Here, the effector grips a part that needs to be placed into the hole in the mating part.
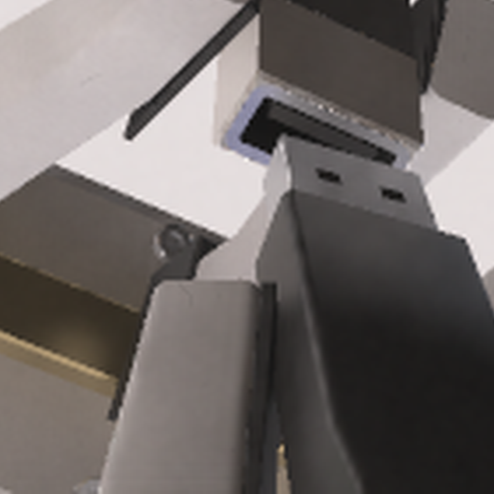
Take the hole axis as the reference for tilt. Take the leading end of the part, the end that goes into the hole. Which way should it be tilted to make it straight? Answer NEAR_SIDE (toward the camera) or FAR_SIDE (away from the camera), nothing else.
NEAR_SIDE

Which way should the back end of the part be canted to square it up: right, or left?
It should be canted left.

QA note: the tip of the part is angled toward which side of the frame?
Left

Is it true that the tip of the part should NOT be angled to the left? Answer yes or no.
yes

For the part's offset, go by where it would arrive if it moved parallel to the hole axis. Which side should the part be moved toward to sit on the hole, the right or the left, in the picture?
left

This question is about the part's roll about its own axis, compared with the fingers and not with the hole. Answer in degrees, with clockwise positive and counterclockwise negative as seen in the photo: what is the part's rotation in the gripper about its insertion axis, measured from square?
+21°

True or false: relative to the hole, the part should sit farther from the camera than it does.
False

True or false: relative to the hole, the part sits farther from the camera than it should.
True

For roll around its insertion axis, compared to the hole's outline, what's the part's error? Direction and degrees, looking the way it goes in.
Counterclockwise 8°

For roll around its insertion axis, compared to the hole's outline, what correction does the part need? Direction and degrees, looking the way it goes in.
Clockwise 8°
